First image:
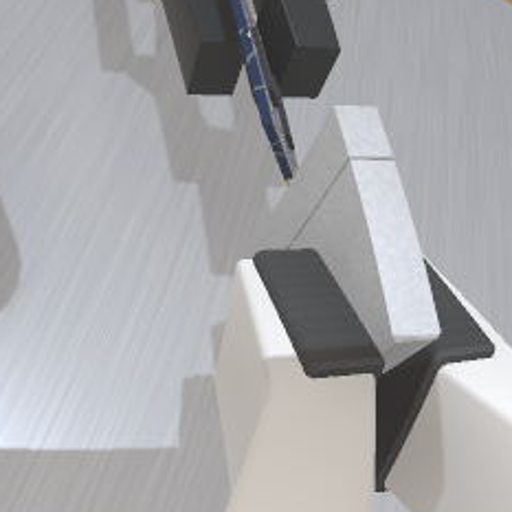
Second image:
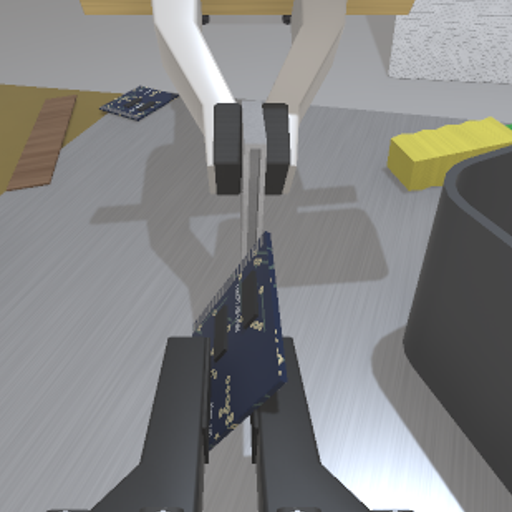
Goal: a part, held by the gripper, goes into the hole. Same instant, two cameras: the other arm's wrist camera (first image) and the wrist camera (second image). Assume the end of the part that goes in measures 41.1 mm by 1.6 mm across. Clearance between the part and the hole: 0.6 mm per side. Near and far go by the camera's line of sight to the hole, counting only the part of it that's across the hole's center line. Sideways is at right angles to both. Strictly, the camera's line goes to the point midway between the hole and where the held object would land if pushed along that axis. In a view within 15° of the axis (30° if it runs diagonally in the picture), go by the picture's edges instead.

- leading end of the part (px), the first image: (292, 188)
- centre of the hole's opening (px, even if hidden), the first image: (295, 205)
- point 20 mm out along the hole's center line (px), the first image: (268, 94)
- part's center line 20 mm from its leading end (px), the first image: (270, 96)
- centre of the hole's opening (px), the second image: (252, 217)
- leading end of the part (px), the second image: (228, 281)
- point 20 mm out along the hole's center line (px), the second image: (256, 266)
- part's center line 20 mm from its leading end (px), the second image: (228, 340)
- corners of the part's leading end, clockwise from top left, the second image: (264, 230), (270, 233), (198, 324), (193, 322)
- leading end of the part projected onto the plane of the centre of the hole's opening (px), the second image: (228, 255)
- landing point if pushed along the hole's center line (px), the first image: (305, 248)
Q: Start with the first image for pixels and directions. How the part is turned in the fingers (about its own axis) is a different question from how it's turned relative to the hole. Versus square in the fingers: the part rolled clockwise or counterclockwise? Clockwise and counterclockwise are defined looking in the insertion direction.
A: clockwise
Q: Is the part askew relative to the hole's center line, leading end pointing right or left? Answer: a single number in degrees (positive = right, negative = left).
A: 0
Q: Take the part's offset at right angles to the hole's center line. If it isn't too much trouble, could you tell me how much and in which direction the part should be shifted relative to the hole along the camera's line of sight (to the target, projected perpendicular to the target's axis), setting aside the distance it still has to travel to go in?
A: 16 mm toward the camera
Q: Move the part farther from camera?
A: No
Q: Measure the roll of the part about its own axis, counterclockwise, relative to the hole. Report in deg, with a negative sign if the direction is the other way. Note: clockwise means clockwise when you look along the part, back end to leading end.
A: -29
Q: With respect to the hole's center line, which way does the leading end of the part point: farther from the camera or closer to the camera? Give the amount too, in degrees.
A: 0 deg
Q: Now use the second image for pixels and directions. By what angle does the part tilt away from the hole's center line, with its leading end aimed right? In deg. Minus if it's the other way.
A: 0
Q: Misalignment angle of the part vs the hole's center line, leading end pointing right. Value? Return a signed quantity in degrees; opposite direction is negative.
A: 0
